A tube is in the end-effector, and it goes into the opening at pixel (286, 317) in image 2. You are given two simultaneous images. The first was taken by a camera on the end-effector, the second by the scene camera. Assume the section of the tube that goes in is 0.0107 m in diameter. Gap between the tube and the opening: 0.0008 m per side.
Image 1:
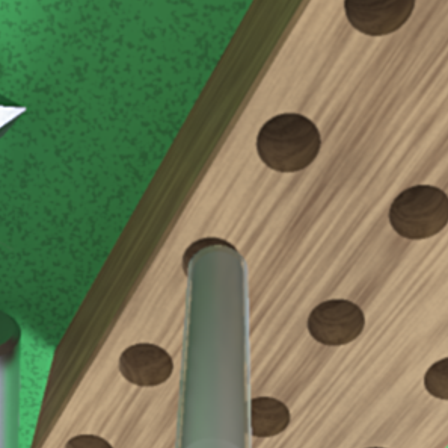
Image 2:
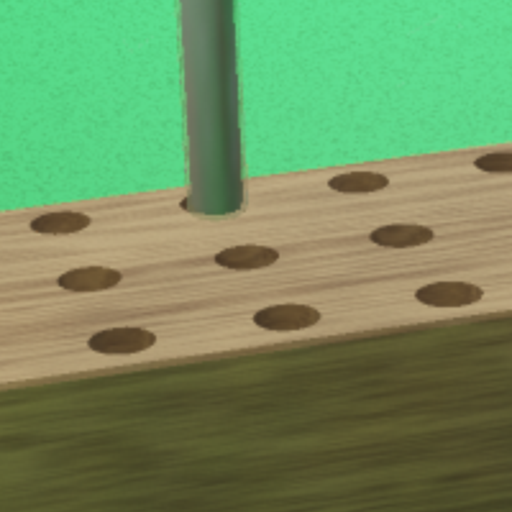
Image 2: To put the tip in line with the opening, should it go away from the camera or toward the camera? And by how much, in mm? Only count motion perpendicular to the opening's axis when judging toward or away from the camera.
away, 7.8 mm

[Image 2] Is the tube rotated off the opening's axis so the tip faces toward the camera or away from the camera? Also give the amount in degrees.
0°
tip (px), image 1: [218, 268]
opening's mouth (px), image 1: [211, 263]
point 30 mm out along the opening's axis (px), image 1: [208, 349]
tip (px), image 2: [217, 210]
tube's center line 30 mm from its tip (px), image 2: [209, 45]
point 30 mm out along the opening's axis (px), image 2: [280, 160]
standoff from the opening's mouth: 24.2 mm
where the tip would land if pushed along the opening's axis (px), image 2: [224, 337]
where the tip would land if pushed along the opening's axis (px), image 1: [219, 204]
